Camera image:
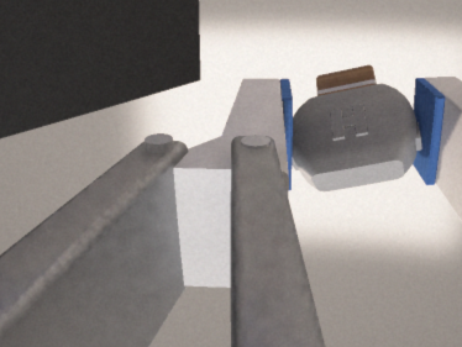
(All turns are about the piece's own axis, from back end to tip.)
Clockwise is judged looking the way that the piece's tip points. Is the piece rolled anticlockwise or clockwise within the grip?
Anticlockwise
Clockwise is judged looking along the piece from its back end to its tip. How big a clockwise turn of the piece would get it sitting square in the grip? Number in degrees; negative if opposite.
+18
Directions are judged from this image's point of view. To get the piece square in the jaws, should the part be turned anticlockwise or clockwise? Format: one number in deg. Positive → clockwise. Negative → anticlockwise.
+18
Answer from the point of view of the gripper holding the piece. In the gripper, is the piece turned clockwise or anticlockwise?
Anticlockwise
